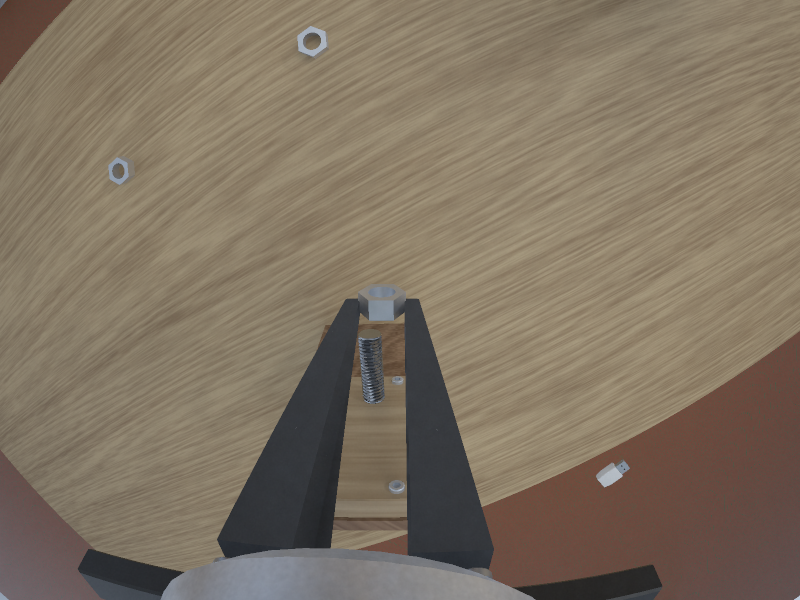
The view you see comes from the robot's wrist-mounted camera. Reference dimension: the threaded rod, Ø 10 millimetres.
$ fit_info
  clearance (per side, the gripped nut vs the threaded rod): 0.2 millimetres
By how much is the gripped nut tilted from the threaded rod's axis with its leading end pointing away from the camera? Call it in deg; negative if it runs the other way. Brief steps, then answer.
Leading end at (382, 312)
10 mm back along its center line: (381, 288)
If it were straight, that would be at (381, 288)
The difference has a component of 0.3 px towards the camera
At about 0.91 px/mm, that's 0.3 / 0.91 = 0.3 mm
Its back end leans asin(0.3 / 10) = 2° that way, so its leading end points away from the camera
So: 2
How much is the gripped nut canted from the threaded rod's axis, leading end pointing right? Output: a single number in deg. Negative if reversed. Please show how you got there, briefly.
Leading end at (382, 312)
10 mm back along its center line: (381, 288)
If it were straight, that would be at (381, 288)
The difference has a component of 0.7 px right
At about 2.62 px/mm, that's 0.7 / 2.62 = 0.3 mm
Its back end leans asin(0.3 / 10) = 2° that way, so its leading end points left
So: -2
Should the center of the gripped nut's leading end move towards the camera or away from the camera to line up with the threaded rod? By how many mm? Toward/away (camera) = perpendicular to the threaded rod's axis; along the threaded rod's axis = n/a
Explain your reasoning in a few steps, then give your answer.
Leading end at (382, 312), threaded rod at (369, 333)
Gap along the axis ≈ 11.7 mm
Pushed straight on, it lands at (383, 338)
Its miss has a component of 5.8 px towards the camera
Scale that way ≈ 1.1 px/mm
Offset = 5.8 / 1.1 = 5.3 mm
So: Away, 5.3 mm
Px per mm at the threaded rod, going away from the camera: 1.1
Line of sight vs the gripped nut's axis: 65°
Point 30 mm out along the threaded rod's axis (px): (365, 263)
